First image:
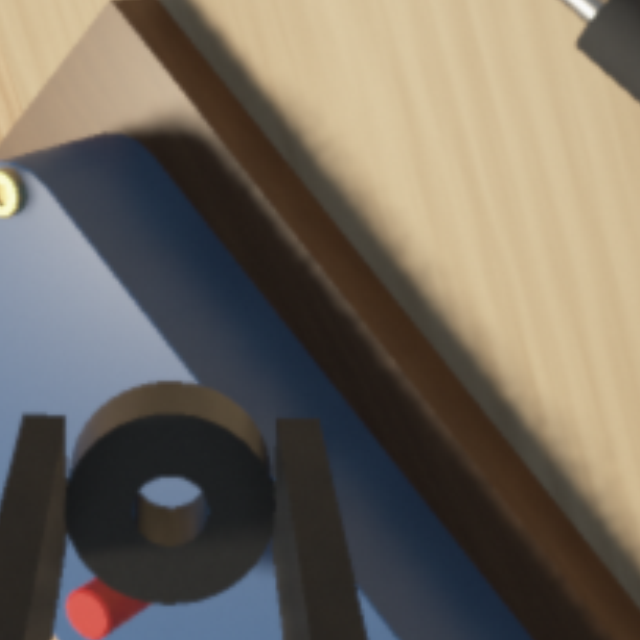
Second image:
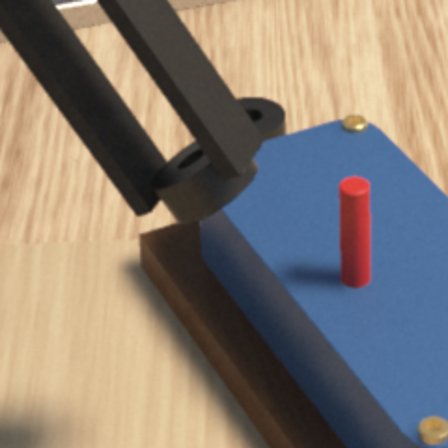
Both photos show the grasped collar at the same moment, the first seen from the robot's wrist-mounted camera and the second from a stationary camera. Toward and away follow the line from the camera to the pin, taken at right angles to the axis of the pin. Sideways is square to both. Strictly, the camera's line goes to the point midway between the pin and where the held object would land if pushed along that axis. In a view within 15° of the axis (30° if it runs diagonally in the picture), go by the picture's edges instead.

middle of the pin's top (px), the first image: (86, 615)
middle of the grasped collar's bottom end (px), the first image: (170, 474)
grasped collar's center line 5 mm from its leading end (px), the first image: (170, 493)
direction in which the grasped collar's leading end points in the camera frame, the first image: [-0.02, -0.42, 0.91]
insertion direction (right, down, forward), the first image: [0.53, -0.35, 0.77]
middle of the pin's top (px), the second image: (354, 184)
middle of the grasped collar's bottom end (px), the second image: (217, 193)
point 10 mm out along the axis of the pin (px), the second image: (353, 146)
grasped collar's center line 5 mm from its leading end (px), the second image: (204, 174)
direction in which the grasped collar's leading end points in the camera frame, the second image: [0.53, 0.80, 0.27]
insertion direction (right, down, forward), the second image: [0.01, 0.86, 0.51]
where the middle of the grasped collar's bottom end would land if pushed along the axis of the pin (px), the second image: (220, 240)
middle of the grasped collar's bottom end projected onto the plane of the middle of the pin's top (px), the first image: (232, 438)
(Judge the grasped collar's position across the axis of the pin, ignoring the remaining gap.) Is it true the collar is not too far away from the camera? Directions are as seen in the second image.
Yes
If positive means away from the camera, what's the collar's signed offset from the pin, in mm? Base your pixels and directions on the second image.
-18.4 mm
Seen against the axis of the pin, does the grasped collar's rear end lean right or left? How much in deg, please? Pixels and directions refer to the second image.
left, 31.1°
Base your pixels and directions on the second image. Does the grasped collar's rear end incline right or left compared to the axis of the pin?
left
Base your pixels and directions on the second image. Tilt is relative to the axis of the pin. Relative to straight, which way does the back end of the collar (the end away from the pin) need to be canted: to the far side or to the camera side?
Camera side
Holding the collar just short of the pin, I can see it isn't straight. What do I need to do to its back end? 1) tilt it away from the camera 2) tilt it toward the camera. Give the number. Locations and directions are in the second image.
2
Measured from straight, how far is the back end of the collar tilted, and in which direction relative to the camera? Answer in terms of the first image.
27.2°, toward the camera
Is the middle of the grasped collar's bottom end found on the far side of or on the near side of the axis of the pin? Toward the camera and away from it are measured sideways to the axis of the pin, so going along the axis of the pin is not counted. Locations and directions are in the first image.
near side
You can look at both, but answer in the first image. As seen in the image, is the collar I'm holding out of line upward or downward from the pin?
upward
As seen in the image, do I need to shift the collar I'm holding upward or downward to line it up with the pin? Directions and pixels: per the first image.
downward
